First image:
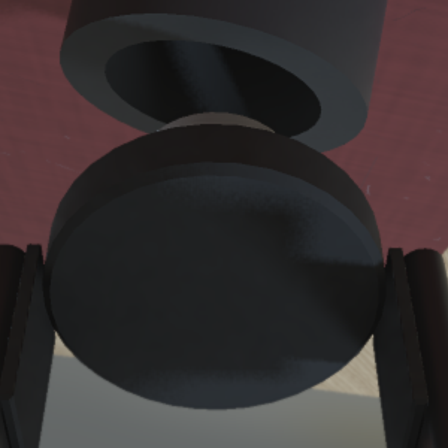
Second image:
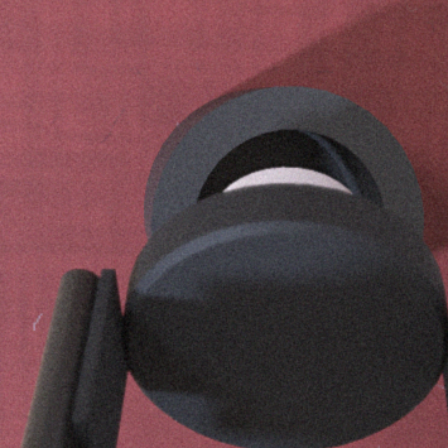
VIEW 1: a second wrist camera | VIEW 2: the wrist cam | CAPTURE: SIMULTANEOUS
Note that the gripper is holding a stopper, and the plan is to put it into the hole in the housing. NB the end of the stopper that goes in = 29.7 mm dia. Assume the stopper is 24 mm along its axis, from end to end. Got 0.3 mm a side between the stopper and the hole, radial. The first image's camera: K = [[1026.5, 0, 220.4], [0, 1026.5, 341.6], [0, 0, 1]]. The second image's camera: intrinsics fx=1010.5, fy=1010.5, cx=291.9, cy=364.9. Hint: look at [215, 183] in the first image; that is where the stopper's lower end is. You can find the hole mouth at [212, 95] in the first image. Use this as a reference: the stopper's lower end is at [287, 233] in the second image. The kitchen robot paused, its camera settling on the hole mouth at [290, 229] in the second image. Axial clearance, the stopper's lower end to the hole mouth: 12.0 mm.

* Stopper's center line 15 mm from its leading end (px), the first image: [214, 257]
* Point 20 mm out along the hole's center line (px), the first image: [184, 232]
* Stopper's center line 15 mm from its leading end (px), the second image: [286, 307]
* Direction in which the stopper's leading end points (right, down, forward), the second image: [0.00, -0.73, 0.68]
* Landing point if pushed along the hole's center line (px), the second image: [273, 224]
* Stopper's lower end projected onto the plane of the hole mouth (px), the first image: [232, 101]
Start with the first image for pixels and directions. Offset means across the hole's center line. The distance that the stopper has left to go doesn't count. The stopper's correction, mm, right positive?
-3 mm
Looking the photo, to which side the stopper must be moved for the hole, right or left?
Left
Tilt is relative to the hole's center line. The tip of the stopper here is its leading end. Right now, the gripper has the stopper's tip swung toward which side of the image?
Left
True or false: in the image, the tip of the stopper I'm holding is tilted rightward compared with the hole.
False
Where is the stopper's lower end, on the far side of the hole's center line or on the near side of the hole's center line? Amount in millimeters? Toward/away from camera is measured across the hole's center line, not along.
1 mm to the far side
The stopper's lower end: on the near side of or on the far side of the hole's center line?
Far side
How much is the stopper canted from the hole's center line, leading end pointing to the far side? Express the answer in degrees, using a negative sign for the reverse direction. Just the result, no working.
33
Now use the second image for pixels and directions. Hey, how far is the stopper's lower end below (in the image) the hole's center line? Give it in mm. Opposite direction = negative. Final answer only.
-1
